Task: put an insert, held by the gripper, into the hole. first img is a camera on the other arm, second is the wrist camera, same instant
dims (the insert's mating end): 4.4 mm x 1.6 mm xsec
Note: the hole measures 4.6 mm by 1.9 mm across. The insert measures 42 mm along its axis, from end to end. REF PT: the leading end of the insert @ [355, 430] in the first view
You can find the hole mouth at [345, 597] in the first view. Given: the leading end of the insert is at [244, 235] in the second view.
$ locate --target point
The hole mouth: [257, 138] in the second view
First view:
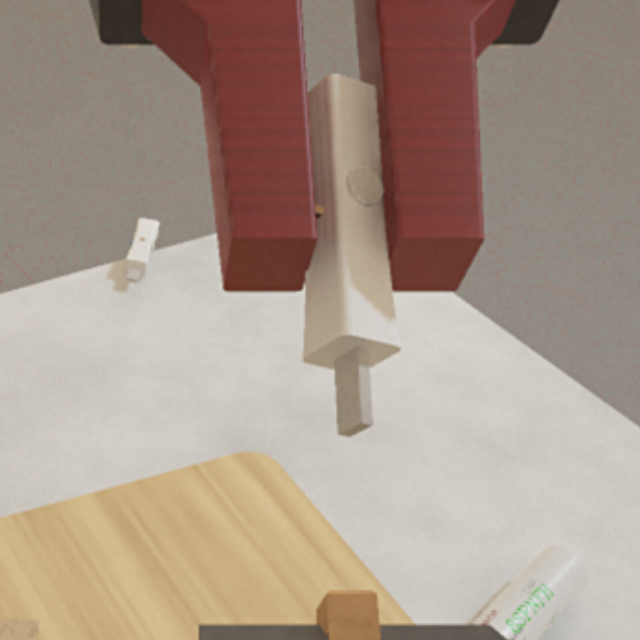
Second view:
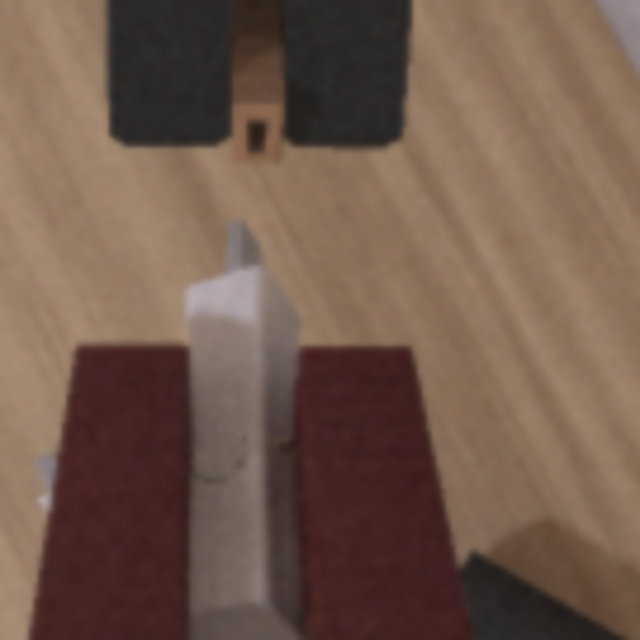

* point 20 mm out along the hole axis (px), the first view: [333, 415]
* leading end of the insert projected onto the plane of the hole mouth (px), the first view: [367, 591]
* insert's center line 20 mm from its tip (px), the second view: [243, 407]
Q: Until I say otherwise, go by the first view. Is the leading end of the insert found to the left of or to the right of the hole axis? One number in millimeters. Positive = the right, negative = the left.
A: 2.2
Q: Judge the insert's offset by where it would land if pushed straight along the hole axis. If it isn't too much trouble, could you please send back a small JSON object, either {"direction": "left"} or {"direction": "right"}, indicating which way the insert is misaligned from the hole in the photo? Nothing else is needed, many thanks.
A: {"direction": "right"}
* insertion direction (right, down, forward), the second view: [0.00, -0.77, 0.64]
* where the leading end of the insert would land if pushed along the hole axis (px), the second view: [241, 113]
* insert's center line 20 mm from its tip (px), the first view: [346, 262]
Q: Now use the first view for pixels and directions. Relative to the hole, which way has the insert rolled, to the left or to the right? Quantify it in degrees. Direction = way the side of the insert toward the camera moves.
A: 27° right
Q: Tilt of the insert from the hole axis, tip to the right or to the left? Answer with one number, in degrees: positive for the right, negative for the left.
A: -1
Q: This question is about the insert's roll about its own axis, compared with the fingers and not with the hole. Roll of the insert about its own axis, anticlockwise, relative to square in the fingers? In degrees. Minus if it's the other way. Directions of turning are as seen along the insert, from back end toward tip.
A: 27
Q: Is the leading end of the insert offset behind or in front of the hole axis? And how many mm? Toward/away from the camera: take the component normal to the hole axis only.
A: 2.9 mm in front
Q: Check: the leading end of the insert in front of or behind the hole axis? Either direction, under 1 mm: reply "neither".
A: in front
